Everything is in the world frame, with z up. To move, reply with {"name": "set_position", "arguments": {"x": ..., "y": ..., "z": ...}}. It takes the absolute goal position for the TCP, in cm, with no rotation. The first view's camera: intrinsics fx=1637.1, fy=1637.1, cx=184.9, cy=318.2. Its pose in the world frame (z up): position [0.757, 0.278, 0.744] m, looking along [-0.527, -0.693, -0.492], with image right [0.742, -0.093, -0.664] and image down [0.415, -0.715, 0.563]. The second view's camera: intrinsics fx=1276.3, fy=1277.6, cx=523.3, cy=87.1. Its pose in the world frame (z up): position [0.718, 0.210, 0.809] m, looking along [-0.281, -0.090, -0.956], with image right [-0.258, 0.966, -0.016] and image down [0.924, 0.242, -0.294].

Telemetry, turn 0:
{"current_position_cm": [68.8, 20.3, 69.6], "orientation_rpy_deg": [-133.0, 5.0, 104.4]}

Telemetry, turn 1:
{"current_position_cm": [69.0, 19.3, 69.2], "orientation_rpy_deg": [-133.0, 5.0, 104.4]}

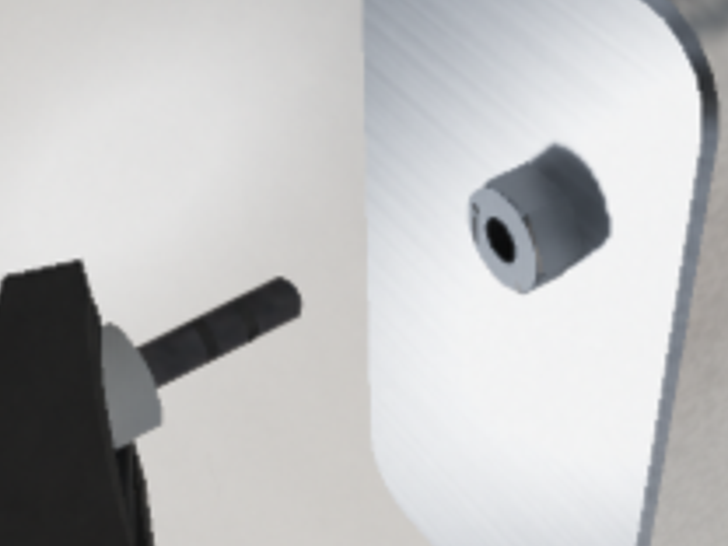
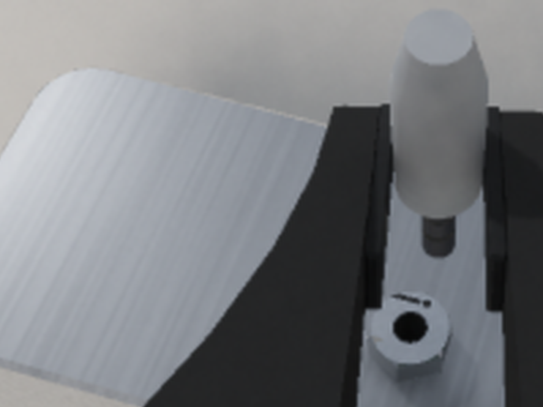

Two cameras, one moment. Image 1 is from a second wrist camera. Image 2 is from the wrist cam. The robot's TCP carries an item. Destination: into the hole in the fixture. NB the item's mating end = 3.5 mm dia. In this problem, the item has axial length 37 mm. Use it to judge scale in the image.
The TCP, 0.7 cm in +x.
{"name": "set_position", "arguments": {"x": 69.7, "y": 19.3, "z": 69.2}}
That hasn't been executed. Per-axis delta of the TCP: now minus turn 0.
[0.2, -1.0, -0.4]
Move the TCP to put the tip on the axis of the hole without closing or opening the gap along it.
{"name": "set_position", "arguments": {"x": 69.2, "y": 19.0, "z": 69.3}}
